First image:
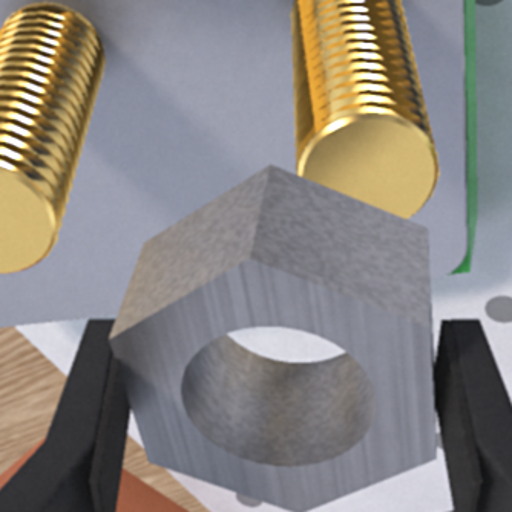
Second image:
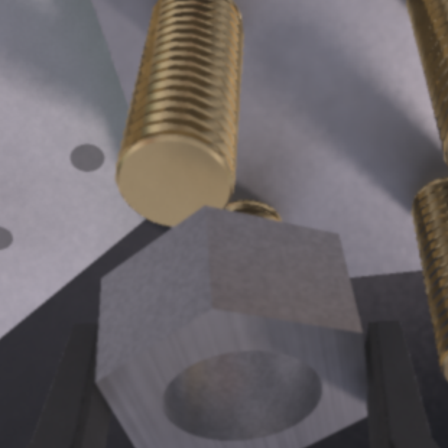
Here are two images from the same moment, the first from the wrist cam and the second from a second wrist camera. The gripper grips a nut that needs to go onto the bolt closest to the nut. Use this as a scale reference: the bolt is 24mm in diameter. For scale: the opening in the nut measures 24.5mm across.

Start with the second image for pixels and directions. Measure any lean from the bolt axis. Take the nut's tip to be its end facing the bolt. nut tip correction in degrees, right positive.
6
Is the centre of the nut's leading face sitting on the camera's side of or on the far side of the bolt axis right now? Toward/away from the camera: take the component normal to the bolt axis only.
Camera's side
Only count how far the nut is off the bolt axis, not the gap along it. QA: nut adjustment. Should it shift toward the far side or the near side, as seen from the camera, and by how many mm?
Far side, 2.3 mm
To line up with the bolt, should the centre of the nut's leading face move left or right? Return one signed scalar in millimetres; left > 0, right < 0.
12.6
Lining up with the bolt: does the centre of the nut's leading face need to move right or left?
Left
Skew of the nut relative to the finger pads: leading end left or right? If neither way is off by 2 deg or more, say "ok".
Left
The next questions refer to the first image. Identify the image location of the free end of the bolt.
(368, 177)
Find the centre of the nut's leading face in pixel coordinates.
(293, 298)
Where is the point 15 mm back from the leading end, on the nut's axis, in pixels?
(281, 371)
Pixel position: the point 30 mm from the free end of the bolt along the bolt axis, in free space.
(384, 294)
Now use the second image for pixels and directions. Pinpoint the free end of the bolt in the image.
(174, 186)
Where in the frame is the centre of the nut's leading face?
(233, 298)
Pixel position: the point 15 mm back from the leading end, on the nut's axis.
(240, 370)
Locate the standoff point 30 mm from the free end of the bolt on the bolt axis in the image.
(158, 299)
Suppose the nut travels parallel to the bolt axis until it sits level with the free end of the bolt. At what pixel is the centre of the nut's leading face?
(239, 184)
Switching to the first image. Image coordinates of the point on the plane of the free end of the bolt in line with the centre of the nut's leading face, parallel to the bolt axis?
(290, 179)
